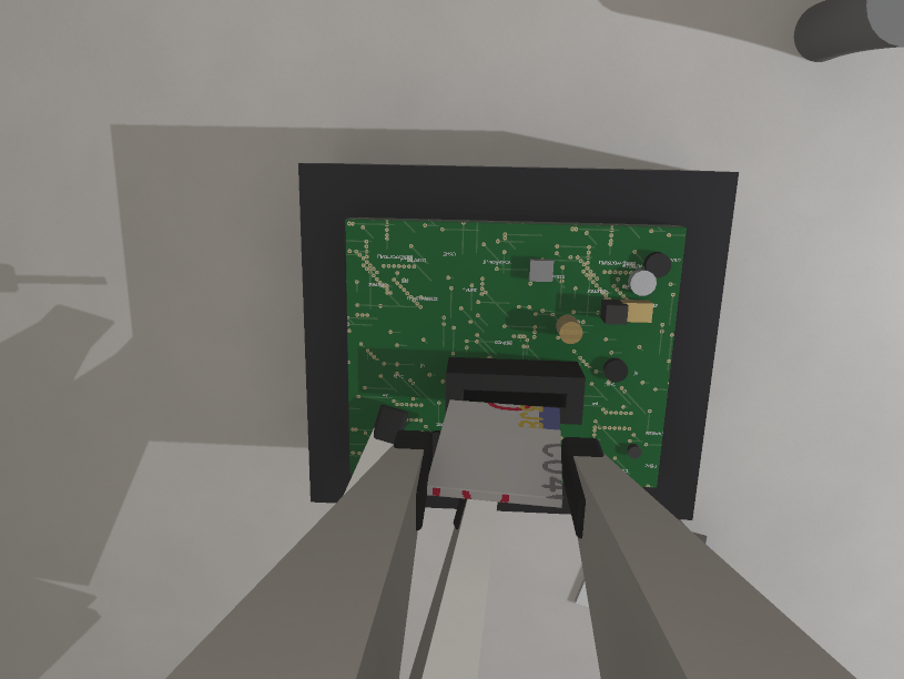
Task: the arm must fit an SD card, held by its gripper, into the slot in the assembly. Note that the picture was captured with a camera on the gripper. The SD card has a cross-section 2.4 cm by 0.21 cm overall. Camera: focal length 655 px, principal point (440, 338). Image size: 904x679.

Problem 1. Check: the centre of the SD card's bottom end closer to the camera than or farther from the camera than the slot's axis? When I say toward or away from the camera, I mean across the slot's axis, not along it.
Closer

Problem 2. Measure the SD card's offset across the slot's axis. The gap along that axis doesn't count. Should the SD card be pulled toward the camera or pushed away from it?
pushed

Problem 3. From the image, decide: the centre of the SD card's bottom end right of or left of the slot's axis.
Left

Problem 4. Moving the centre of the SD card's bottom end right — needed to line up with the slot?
Yes
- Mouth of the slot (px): (514, 398)
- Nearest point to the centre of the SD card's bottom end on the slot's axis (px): (518, 427)
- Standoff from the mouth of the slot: 18.1 mm

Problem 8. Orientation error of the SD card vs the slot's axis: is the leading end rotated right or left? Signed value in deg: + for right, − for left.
6

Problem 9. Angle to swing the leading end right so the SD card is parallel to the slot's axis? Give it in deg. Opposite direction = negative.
-6
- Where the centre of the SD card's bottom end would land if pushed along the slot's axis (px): (501, 381)
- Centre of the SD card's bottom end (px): (503, 407)
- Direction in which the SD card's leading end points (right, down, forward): [0.15, -0.40, 0.91]

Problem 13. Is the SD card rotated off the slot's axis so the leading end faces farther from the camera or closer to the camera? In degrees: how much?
Closer, 8 degrees
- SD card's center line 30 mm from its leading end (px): (493, 490)
